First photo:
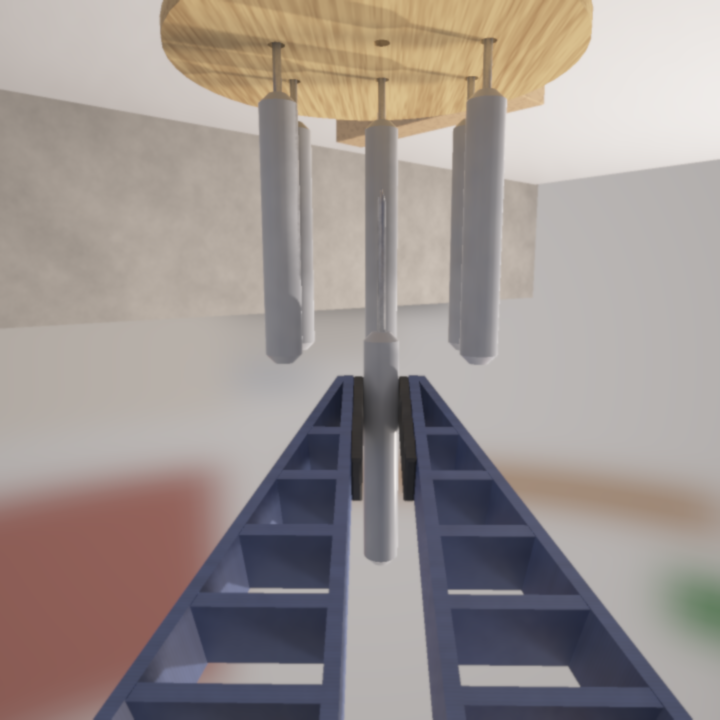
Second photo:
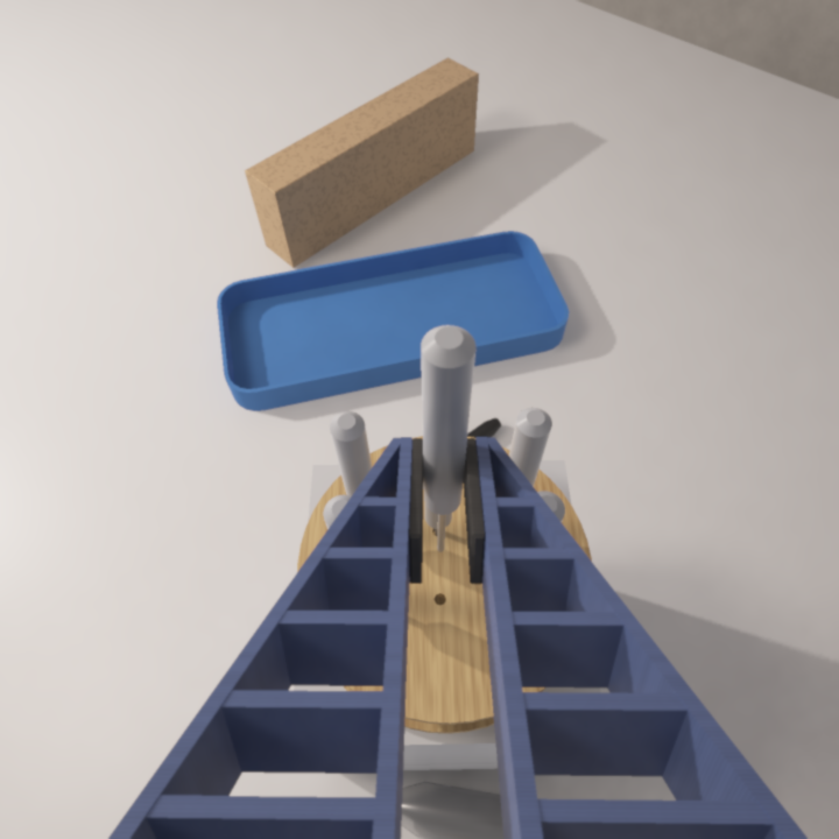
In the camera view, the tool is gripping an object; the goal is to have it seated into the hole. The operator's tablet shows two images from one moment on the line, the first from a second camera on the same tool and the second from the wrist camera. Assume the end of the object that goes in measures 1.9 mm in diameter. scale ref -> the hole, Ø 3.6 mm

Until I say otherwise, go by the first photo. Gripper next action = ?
Move the object 4.2 mm nearer to the camera. Then push it straight in.
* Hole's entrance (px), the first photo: (381, 43)
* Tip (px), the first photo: (381, 188)
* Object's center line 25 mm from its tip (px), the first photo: (381, 303)
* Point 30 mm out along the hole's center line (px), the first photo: (381, 195)
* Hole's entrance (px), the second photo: (440, 599)
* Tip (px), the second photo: (440, 552)
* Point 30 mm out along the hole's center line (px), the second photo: (441, 564)
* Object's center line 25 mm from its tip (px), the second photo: (442, 513)
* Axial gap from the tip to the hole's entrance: 27.9 mm
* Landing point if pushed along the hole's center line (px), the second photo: (439, 585)
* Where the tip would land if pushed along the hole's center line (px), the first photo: (382, 51)

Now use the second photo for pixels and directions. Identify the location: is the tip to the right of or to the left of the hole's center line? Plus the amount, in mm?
0.4 mm left

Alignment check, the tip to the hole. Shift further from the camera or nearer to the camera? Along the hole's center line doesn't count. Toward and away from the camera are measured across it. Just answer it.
Nearer

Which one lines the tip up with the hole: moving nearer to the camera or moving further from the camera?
Nearer
